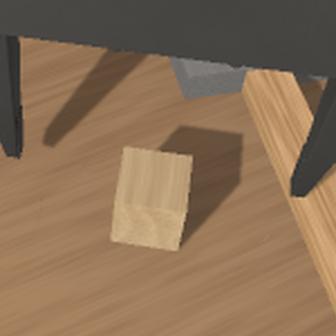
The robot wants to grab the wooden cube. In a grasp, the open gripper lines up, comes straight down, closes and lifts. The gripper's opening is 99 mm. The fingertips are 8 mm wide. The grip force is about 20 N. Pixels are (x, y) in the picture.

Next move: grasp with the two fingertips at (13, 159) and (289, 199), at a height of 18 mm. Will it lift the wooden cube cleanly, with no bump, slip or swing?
Yes.
